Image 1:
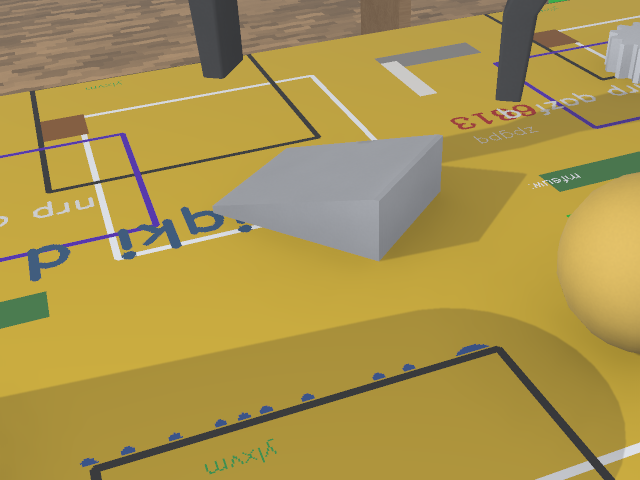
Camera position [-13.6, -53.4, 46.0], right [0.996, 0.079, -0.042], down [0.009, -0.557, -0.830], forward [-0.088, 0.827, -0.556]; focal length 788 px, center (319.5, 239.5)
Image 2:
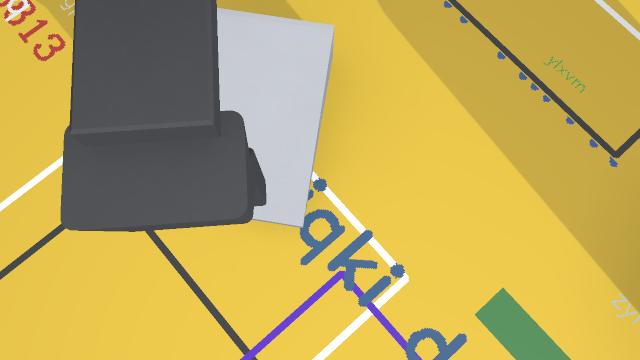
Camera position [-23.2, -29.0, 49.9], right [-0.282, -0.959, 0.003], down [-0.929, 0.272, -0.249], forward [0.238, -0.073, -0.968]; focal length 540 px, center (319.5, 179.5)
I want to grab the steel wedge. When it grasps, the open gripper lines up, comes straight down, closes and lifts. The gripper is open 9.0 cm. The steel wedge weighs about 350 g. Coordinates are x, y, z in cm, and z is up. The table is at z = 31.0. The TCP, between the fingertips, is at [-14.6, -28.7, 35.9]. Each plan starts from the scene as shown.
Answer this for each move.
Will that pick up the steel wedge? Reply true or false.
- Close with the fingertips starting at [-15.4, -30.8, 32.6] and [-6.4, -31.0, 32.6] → false
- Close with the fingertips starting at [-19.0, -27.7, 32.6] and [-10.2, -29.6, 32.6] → false
